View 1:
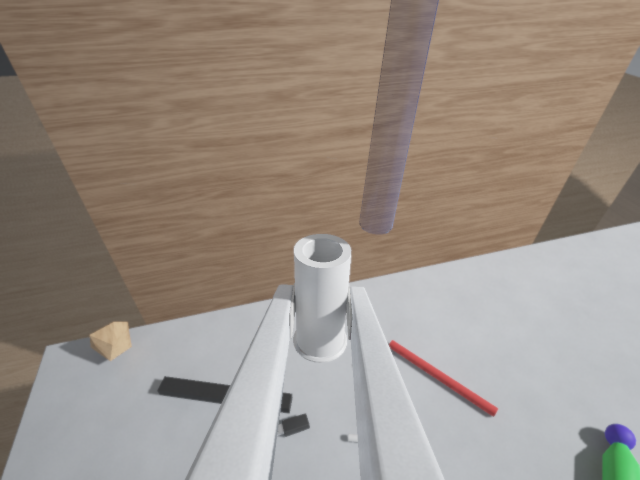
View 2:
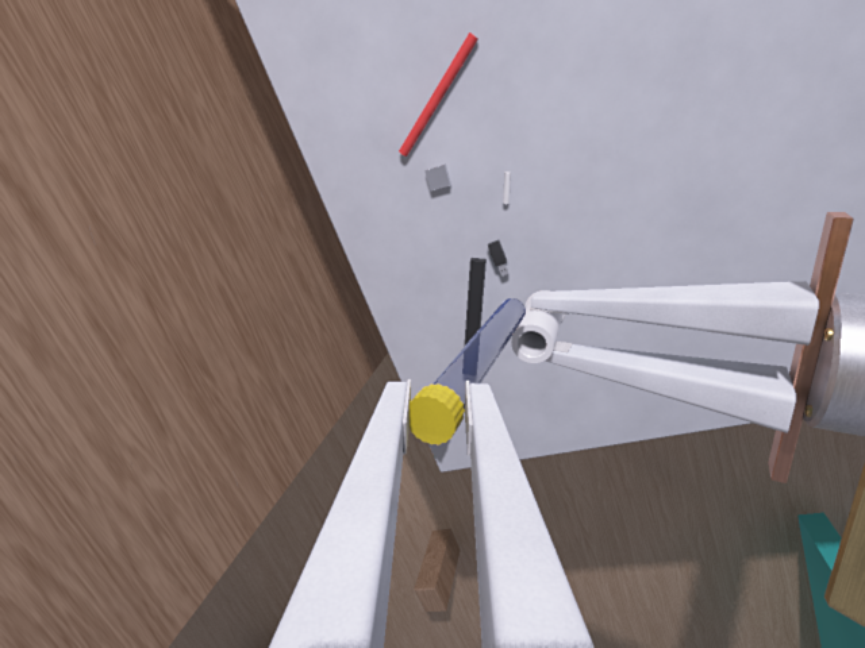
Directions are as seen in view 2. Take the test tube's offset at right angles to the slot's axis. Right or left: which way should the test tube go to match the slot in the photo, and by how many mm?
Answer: Right, 15 mm

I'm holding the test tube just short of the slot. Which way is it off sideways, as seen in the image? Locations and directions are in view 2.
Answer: Left.

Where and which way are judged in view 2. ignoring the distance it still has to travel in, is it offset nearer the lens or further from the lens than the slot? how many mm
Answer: nearer the lens, 15 mm

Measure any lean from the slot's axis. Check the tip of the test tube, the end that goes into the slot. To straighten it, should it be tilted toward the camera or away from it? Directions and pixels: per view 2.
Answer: Toward the camera

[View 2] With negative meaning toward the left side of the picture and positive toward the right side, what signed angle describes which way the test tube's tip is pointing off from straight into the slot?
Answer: +3°

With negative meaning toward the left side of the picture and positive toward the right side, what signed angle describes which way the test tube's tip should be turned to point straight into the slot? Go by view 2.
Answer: -3°
